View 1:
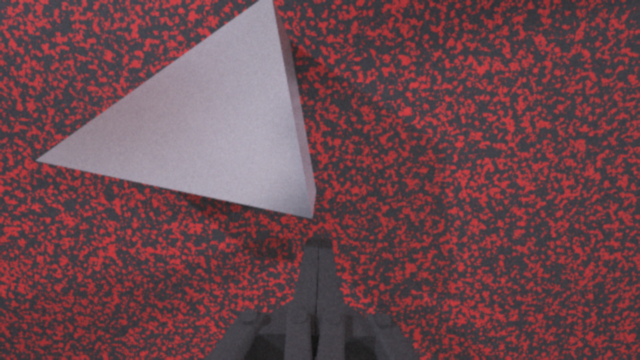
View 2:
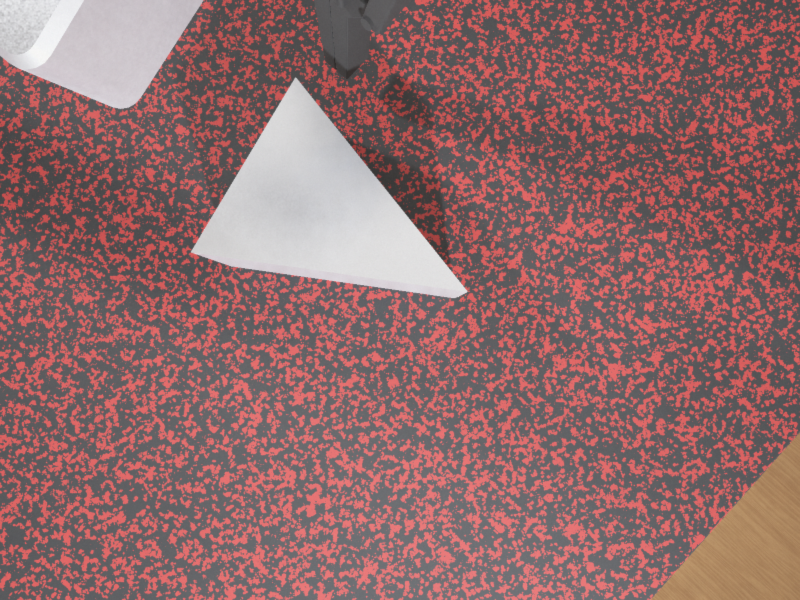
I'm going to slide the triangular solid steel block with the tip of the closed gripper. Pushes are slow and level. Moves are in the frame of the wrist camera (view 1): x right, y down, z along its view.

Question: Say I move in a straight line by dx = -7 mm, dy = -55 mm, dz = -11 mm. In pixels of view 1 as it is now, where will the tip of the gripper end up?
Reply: (304, 138)

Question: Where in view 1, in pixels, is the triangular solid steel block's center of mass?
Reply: (227, 130)

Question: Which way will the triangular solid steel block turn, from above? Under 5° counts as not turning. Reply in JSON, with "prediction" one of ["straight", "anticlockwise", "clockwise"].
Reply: {"prediction": "anticlockwise"}
